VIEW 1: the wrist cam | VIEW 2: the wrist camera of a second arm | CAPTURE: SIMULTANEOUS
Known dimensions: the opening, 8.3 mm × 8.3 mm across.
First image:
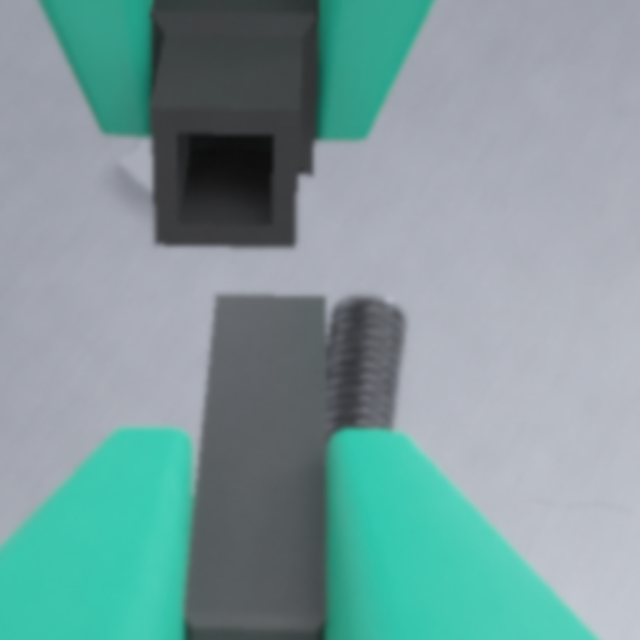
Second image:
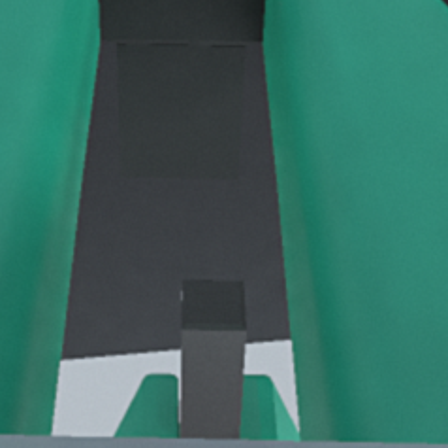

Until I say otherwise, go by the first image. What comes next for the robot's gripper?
Shift the held peg 4.5 mm to the left. Then guide it straight in.
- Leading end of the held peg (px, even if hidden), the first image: (270, 339)
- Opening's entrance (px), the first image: (225, 180)
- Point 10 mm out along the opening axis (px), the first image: (219, 232)
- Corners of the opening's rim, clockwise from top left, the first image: (176, 132), (274, 134), (272, 226), (178, 223)
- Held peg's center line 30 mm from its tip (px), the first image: (257, 595)
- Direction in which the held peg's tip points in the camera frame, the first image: [0.04, -0.65, 0.76]
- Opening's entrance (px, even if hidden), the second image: (179, 139)
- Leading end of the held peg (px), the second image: (213, 301)
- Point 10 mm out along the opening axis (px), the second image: (178, 206)
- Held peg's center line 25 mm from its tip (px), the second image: (208, 427)
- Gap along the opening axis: 26.2 mm
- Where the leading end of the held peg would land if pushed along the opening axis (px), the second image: (220, 137)
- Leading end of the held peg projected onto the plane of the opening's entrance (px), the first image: (277, 185)
